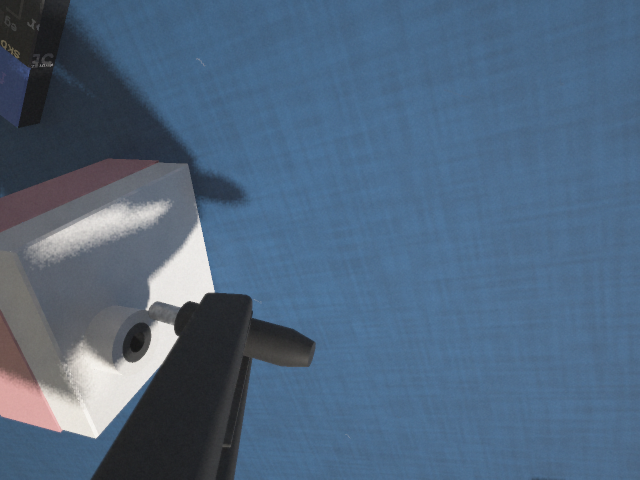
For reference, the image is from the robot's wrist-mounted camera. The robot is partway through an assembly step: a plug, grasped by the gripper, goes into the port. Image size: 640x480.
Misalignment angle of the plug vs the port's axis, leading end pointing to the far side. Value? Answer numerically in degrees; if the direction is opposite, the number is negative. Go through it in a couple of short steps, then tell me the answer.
Leading end at x=152, y=309
50 mm back along its center line: x=310, y=354
If it were straight, that would be at x=311, y=334
The difference has a component of 4.6 px to the far side
At about 1.01 px/mm, that's 4.6 / 1.01 = 4.6 mm
Its rear end leans asin(4.6 / 50) = 5° that way, so its leading end points to the near side
=> -5
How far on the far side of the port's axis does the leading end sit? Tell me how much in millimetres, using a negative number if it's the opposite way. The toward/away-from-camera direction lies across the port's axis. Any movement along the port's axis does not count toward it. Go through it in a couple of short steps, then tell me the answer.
Leading end at x=152, y=309, port at x=137, y=342
Gap along the axis ≈ 0.4 mm
Pushed straight in, it lands at x=151, y=309
Its miss has a component of 4.2 px to the far side
Scale that way ≈ 2.24 px/mm
Offset = 4.2 / 2.24 = 1.9 mm
=> 1.9
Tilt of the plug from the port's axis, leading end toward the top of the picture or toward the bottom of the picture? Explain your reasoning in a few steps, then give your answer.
Leading end at x=152, y=309
50 mm back along its center line: x=310, y=354
If it were straight, that would be at x=311, y=334
The difference has a component of 19.4 px toward the bottom of the picture
At about 3.84 px/mm, that's 19.4 / 3.84 = 5.1 mm
Its rear end leans asin(5.1 / 50) = 6° that way, so its leading end points toward the top of the picture
=> Up
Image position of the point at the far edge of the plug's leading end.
x=156, y=310
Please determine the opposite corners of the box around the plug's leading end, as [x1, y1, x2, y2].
[148, 303, 156, 315]
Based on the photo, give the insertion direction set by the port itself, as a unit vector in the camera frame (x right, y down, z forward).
[-0.96, -0.08, 0.26]
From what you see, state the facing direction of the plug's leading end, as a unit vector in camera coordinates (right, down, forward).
[-0.96, -0.21, 0.21]
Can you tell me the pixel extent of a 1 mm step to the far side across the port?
2.3
